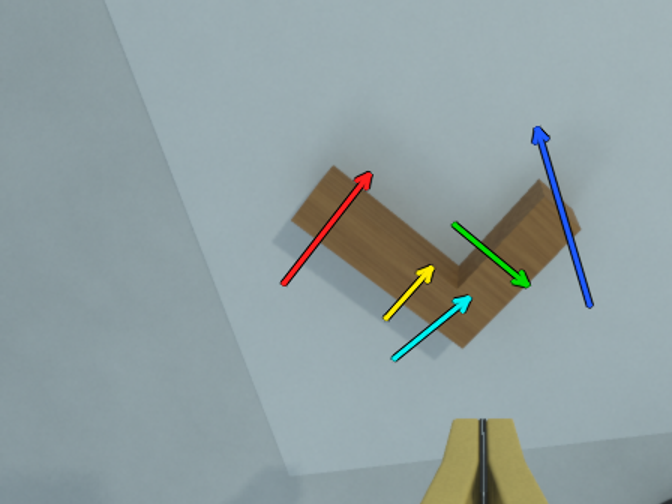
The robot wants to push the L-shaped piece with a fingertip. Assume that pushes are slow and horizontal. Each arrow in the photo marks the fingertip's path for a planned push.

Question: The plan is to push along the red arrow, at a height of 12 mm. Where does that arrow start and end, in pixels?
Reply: From [283, 283] to [368, 174]

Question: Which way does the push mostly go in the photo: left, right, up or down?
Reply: up

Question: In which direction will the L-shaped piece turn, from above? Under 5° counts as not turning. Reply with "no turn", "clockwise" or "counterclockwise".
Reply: clockwise
